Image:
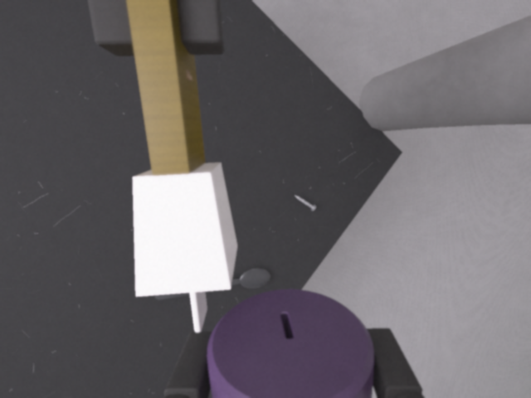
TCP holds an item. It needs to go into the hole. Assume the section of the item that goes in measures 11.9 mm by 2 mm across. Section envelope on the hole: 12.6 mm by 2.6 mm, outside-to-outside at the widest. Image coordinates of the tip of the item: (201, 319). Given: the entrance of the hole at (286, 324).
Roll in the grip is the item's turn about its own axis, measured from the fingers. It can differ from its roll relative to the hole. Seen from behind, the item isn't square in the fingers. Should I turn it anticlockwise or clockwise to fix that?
anticlockwise
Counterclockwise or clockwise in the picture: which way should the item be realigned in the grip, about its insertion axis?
counterclockwise
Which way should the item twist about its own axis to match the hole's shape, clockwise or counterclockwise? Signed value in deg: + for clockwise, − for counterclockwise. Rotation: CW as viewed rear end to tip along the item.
-4
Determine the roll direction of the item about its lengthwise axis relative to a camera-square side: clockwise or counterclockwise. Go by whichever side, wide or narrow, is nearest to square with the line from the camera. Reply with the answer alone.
Clockwise
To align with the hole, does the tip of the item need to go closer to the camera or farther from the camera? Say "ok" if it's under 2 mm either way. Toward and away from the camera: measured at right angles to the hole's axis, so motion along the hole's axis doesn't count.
Closer
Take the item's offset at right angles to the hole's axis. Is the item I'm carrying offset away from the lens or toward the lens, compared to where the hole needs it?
It's offset away from the lens.
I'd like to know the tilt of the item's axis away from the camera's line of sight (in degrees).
54
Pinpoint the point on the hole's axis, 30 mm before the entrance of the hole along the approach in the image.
(283, 241)
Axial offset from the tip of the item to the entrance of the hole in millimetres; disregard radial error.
3.0 mm
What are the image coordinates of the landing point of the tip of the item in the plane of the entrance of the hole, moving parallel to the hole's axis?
(202, 327)
